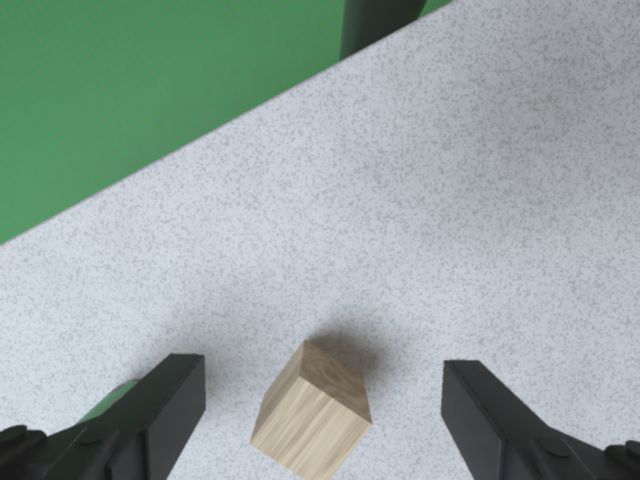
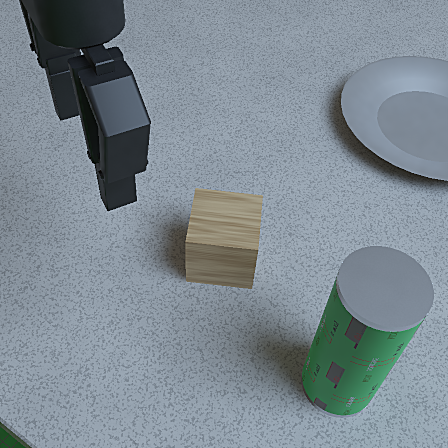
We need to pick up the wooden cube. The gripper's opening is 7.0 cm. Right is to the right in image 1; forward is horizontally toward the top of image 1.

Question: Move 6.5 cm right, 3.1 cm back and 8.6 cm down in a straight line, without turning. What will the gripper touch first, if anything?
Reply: Nothing
